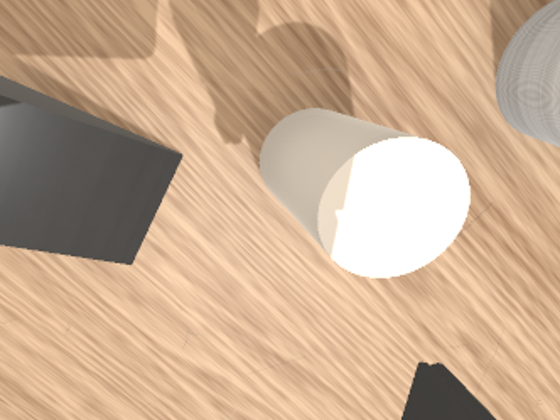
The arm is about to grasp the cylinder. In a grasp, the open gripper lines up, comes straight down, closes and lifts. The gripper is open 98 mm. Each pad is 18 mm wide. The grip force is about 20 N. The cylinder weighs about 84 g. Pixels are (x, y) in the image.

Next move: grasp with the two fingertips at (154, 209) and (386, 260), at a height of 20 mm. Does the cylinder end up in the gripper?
No.
